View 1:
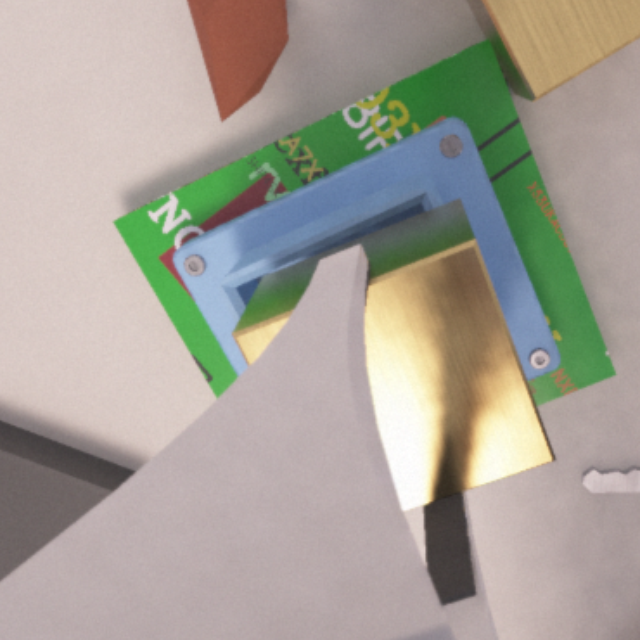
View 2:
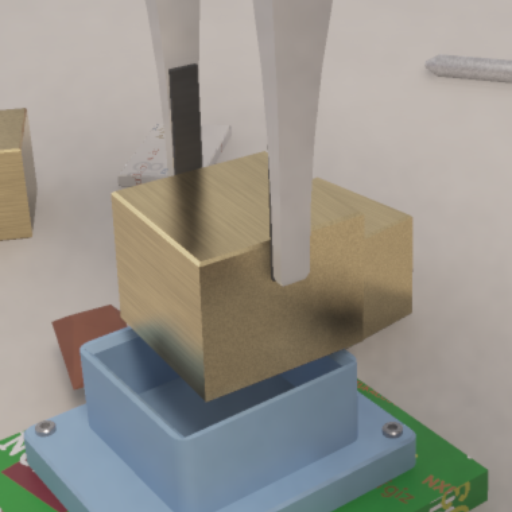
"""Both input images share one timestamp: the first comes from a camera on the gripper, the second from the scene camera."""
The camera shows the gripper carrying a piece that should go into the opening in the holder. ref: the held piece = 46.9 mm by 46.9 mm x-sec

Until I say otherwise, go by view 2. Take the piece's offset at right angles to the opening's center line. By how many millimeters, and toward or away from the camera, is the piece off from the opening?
4.2 mm away from the camera.
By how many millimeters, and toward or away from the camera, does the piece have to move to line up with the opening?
4.2 mm toward the camera.
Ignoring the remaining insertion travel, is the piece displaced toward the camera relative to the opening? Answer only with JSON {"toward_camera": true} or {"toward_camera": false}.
{"toward_camera": false}
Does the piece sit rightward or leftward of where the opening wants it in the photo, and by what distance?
Rightward, 6.6 mm
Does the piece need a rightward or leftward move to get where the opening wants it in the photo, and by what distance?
Leftward, 6.6 mm
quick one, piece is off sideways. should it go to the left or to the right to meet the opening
to the left
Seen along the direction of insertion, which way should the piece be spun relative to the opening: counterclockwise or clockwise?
It should be spun counterclockwise.
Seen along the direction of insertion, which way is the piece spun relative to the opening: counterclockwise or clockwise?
It's spun clockwise.
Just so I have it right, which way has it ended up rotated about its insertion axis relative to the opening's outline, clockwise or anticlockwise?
Clockwise
